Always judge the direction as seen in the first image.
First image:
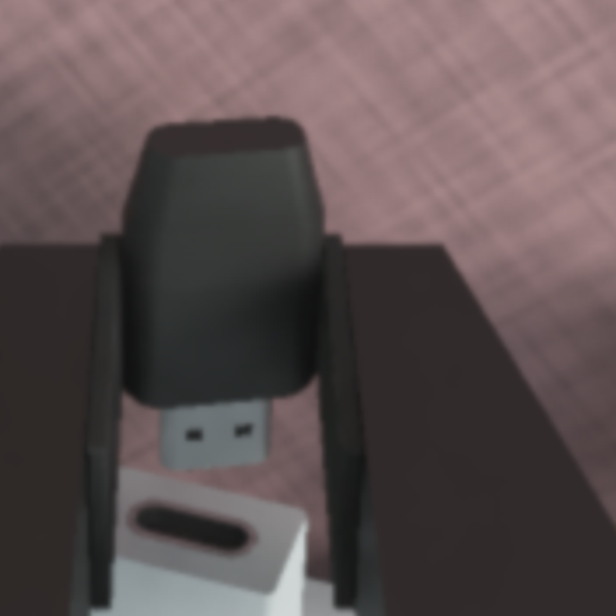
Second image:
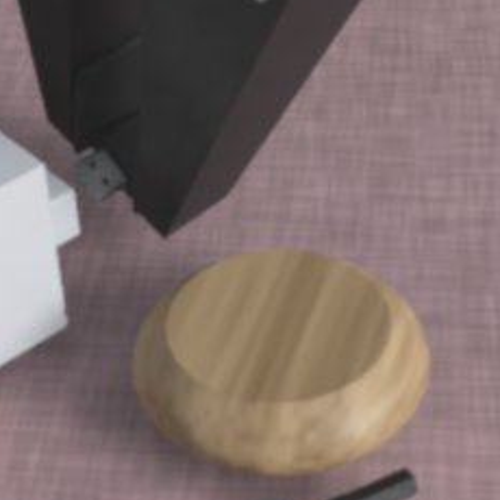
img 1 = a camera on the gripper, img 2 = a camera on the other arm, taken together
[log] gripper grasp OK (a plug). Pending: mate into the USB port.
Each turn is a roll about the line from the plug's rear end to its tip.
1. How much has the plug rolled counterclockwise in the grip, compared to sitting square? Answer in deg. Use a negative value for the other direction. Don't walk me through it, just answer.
10
